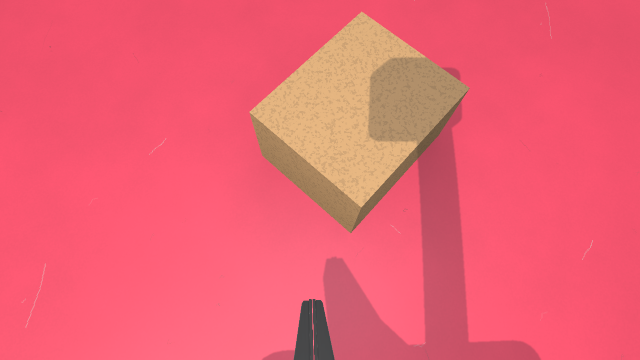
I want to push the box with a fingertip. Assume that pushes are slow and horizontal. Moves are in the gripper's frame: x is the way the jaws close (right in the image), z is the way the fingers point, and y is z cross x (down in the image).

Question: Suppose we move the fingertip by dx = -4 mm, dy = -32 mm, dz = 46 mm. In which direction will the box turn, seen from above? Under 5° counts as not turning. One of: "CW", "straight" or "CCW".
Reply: CW
